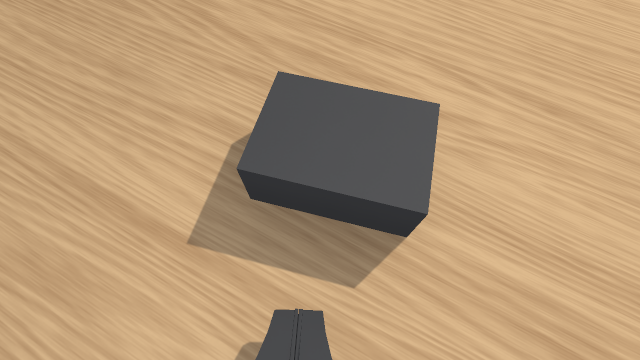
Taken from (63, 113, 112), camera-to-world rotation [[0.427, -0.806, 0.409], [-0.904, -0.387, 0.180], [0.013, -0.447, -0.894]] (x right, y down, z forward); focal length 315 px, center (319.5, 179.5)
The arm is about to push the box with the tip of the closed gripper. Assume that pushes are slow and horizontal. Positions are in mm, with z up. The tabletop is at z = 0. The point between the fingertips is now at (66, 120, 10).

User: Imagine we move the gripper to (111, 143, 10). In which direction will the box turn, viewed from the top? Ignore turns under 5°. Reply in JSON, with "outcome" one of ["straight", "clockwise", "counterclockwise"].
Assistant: {"outcome": "clockwise"}

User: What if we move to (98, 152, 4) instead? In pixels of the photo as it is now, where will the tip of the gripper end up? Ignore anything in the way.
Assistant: (262, 193)

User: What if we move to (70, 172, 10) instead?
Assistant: (166, 230)

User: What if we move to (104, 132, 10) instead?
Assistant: (317, 193)
